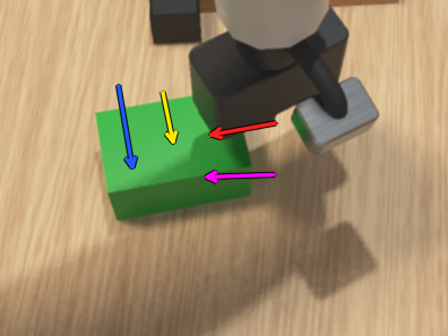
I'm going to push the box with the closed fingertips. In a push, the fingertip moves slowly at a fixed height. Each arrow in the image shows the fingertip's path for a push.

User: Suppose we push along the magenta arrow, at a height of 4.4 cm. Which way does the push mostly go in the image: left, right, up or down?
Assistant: left

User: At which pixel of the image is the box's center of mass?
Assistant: (174, 155)

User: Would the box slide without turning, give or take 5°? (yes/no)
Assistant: no
